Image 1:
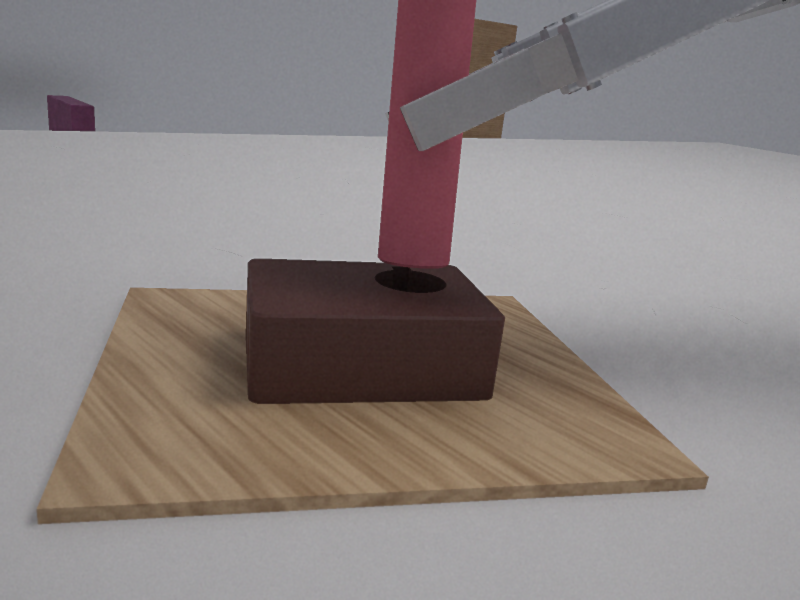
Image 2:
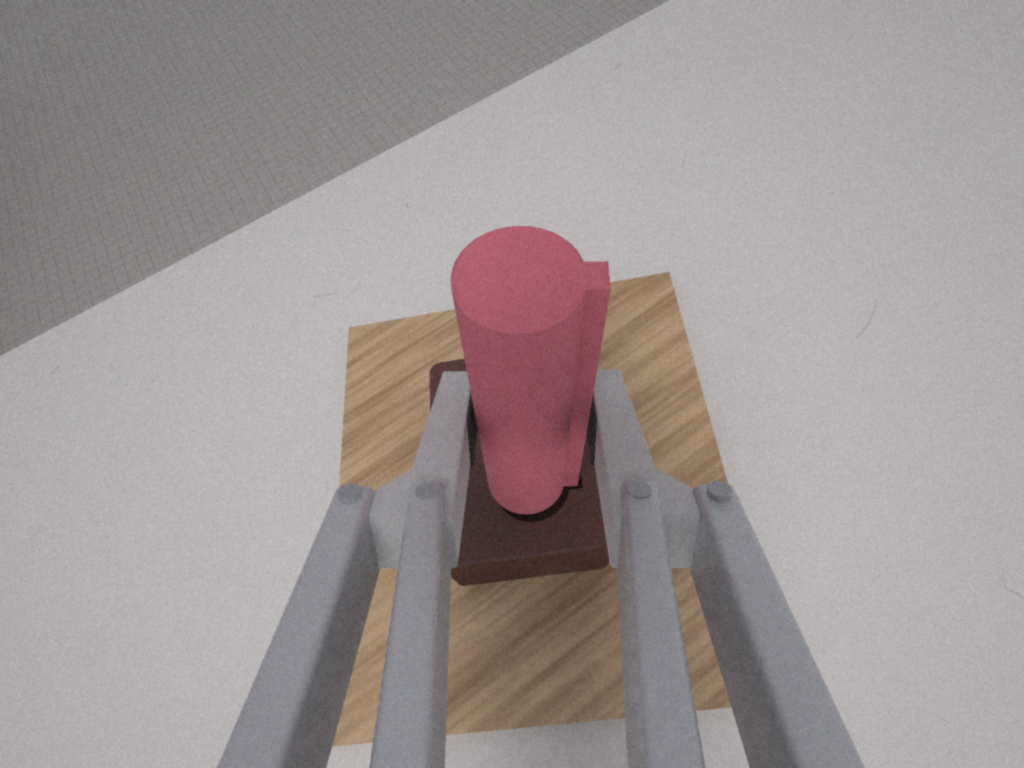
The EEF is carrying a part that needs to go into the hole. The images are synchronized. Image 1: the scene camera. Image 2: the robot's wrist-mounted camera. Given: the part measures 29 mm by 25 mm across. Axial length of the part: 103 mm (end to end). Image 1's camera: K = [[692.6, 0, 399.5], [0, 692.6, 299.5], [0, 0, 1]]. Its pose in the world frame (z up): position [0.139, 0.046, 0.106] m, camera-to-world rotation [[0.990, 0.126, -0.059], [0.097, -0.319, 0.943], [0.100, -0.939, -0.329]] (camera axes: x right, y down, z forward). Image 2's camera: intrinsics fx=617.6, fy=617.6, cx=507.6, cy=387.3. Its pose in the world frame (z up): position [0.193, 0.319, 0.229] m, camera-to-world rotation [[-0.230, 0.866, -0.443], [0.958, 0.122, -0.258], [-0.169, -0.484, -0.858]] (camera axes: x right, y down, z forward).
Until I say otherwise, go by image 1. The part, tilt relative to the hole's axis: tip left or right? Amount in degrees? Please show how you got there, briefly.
Tip at (413, 262)
50 mm back along its center line: (426, 113)
If it were straight, that would be at (429, 114)
The difference has a component of 2.9 px left
At about 3.06 px/mm, that's 2.9 / 3.06 = 0.9 mm
Its upper end leans asin(0.9 / 50) = 1° that way, so its tip points right
Answer: 1° right
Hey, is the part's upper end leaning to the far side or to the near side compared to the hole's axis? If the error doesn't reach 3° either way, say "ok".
far side
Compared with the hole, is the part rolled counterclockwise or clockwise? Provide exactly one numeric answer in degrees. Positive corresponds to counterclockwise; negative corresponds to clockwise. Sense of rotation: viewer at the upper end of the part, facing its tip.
-5
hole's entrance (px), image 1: (410, 280)
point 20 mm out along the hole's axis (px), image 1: (416, 225)
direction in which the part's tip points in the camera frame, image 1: [-0.09, 0.98, 0.20]
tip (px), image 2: (526, 477)
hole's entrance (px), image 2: (532, 485)
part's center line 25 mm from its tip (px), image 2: (524, 447)
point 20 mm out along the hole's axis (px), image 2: (523, 462)
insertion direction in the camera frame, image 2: [0.17, 0.48, 0.86]
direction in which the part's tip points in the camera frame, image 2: [0.04, 0.49, 0.87]
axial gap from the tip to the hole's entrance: 7.0 mm
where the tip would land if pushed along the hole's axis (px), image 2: (529, 485)
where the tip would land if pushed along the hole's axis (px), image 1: (411, 281)
